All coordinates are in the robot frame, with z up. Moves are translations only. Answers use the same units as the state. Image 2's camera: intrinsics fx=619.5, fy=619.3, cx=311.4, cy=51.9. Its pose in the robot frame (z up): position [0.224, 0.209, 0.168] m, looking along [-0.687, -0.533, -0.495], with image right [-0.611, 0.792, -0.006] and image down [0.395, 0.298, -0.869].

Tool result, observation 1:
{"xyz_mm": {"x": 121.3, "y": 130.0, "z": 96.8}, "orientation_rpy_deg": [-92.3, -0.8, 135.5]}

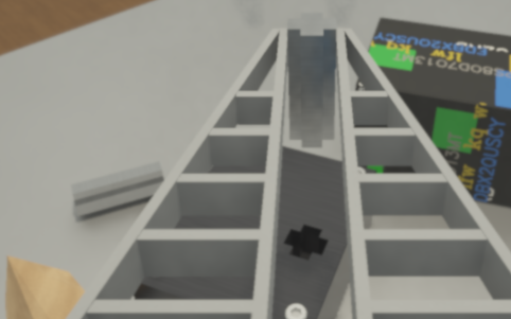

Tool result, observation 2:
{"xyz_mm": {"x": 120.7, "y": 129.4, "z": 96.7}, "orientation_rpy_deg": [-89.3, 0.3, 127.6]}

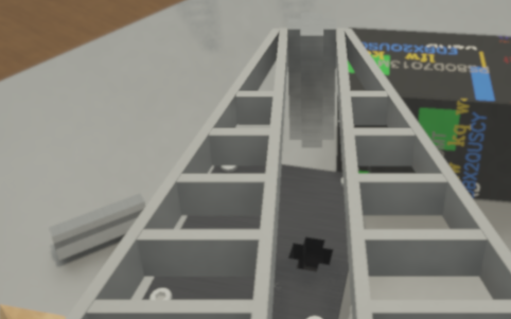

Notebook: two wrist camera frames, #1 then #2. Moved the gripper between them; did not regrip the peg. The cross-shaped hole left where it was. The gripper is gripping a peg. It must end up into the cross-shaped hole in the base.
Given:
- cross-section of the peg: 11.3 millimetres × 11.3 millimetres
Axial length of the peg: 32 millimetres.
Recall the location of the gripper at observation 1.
{"x": 121.3, "y": 130.0, "z": 96.8}

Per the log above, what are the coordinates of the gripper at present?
{"x": 120.7, "y": 129.4, "z": 96.7}

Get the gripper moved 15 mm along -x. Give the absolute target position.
{"x": 105.7, "y": 129.4, "z": 96.7}
